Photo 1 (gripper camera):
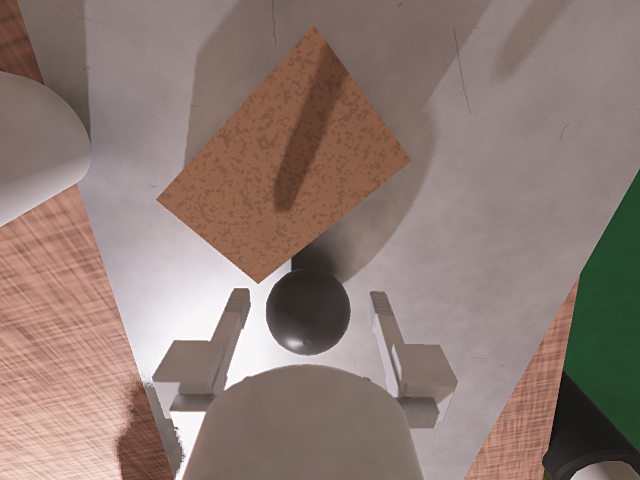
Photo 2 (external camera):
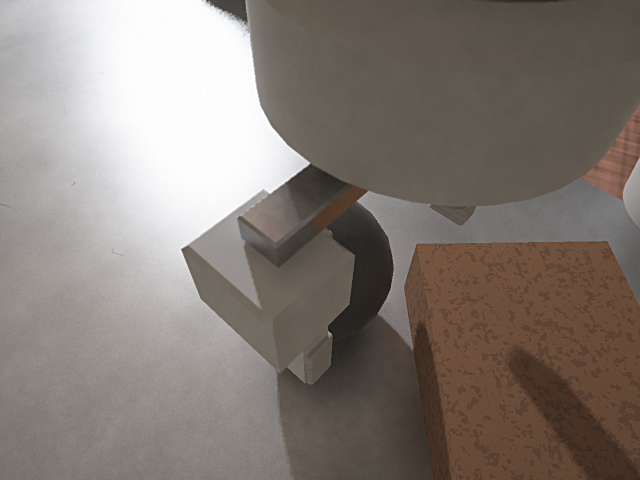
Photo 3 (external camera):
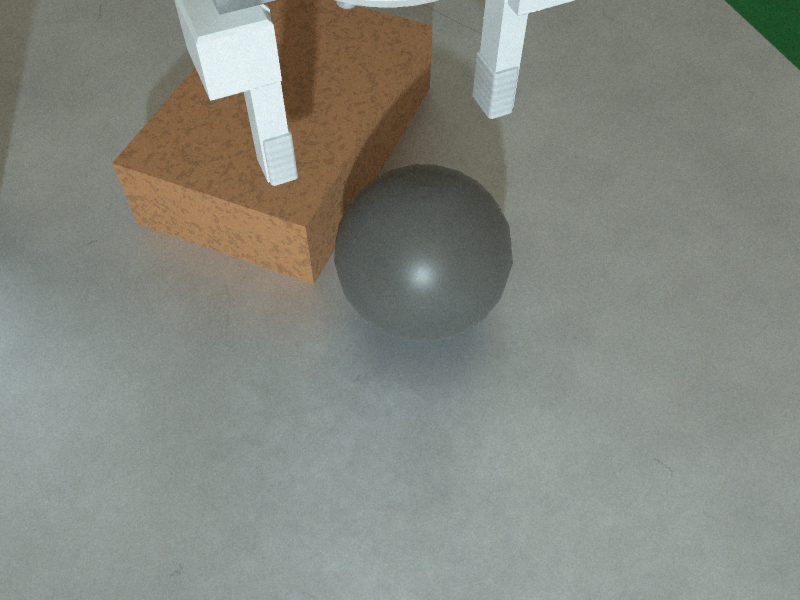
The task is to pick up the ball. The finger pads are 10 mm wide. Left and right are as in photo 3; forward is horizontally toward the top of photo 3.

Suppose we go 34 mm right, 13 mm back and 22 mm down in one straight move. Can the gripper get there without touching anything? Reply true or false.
false
